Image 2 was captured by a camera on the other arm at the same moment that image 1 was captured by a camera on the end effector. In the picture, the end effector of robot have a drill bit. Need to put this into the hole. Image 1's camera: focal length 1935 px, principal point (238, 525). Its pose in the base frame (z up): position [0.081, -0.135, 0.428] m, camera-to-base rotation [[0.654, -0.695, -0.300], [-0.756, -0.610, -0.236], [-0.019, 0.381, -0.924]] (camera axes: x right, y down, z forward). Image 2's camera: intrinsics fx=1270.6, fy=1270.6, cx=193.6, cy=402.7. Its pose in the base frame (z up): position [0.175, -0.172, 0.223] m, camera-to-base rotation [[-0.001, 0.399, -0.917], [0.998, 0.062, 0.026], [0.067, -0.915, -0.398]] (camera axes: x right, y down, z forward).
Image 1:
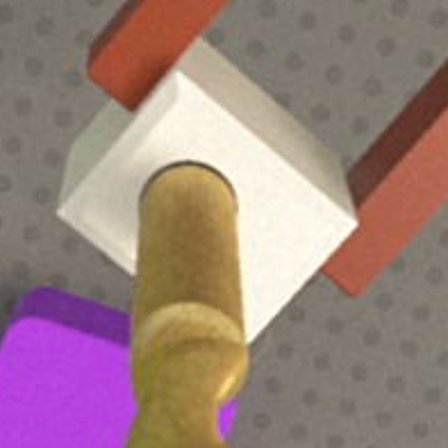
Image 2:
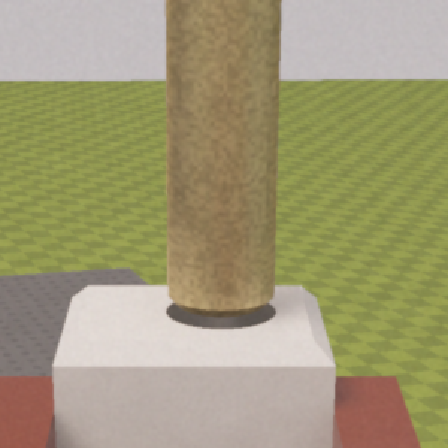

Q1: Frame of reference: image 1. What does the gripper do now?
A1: It's lined up and straight, so push it straight in.
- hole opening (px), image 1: (188, 209)
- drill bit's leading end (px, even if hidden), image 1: (188, 211)
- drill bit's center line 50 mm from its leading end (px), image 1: (188, 339)
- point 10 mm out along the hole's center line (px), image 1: (188, 230)
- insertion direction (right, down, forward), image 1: [-0.02, -0.43, 0.90]
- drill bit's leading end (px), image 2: (220, 303)
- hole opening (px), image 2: (220, 311)
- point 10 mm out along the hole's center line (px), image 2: (221, 231)
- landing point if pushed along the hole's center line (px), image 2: (220, 311)
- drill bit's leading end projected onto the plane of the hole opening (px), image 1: (188, 209)
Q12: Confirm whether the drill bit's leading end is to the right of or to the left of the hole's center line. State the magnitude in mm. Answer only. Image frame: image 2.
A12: 0 mm
